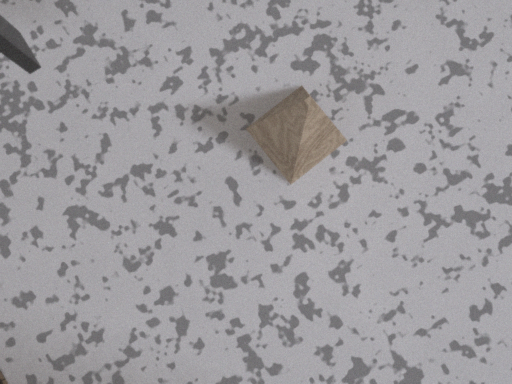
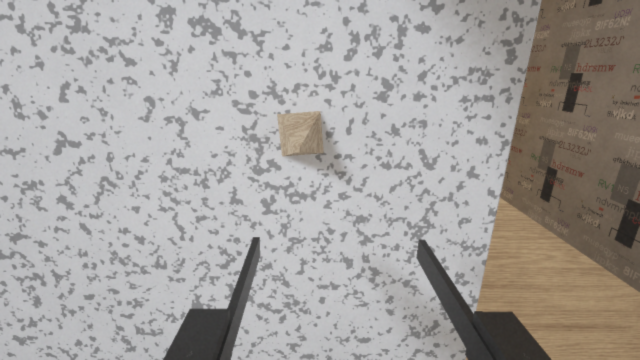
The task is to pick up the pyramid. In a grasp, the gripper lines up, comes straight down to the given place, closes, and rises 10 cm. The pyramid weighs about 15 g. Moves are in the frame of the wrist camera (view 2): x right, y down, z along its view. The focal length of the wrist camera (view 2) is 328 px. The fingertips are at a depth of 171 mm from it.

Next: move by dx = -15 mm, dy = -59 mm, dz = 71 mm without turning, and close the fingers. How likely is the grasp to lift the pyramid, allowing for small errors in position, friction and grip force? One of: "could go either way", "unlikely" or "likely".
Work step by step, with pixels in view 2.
Open fingertips: [258, 146] and [368, 148]
Their height above the table: 27 mm
Way in: clear.
The fingers overlap it by 31 mm from their tips.
Width at the pads: 19 mm
Once gripped, the pads press on it about 15° from head-on.
Weight: about 15 g
Center of mass: [300, 137], 4 mm horizontally from the middle of where it's gripped
The pads can hold that.
Answer: likely

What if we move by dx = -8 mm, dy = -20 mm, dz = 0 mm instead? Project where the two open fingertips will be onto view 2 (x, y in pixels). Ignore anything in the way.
[245, 207] and [402, 210]

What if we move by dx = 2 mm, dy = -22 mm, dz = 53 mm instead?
[277, 197] and [397, 199]

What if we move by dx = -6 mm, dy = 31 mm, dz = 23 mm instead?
[257, 291] and [396, 292]

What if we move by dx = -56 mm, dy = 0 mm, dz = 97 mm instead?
[212, 221] and [313, 223]
